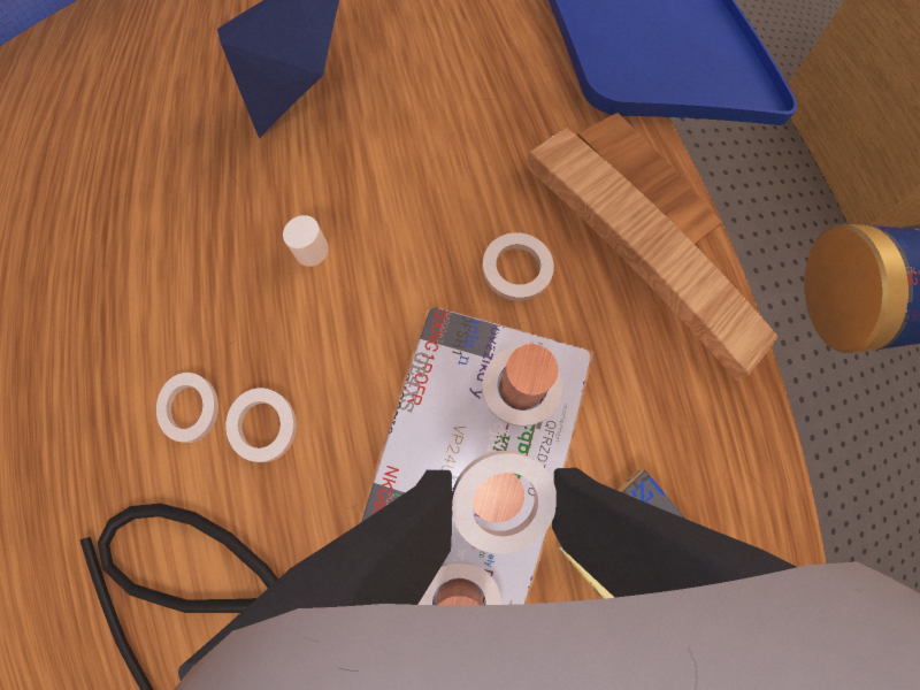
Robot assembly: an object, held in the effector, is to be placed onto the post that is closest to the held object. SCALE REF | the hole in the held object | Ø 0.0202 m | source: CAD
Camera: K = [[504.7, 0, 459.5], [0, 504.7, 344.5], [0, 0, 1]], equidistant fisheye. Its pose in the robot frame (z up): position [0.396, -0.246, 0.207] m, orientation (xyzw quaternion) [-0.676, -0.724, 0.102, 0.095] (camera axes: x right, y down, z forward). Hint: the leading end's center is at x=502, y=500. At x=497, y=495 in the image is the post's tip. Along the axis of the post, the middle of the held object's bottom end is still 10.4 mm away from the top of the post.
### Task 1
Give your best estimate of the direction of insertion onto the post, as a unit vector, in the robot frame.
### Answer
[0.00, 0.00, -1.00]

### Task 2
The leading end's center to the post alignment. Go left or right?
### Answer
left

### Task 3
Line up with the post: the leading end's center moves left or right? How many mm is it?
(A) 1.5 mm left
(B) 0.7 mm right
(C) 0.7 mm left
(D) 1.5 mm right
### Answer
C

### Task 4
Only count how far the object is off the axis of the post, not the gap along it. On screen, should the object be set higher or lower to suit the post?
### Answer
higher

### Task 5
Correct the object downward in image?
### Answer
No

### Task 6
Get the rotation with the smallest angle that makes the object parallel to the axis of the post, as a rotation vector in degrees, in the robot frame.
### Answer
[8, -16, 0]

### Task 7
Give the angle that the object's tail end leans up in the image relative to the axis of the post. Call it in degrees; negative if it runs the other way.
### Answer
-16

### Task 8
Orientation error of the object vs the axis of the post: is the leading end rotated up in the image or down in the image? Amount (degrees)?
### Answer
16° up

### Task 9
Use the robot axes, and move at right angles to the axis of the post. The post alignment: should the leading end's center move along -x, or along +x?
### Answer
-x

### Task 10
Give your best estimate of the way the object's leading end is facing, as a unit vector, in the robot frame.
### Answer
[-0.27, -0.13, -0.95]
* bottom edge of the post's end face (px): x=497, y=522
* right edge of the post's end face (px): x=524, y=495
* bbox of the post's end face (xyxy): [470, 468, 524, 522]
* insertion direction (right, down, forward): [0.00, 0.28, 0.96]
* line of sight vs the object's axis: 21°
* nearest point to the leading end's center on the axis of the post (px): x=500, y=496
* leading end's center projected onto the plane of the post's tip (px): x=499, y=499
